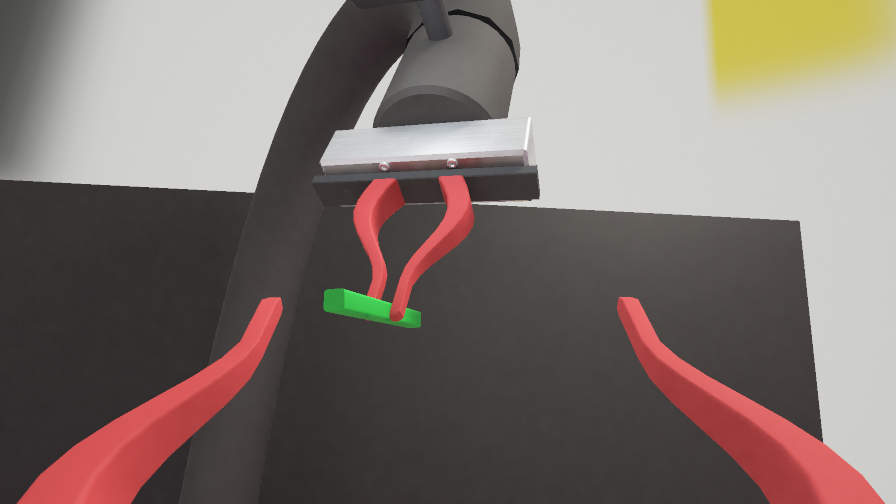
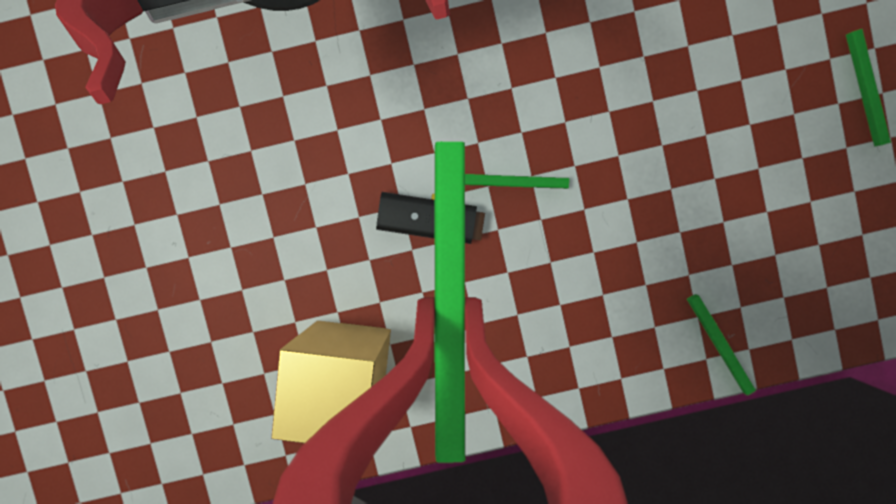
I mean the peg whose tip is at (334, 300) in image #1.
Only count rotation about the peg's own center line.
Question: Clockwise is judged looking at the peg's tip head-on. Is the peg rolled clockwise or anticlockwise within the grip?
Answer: Anticlockwise
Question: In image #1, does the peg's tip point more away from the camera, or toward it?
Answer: Toward
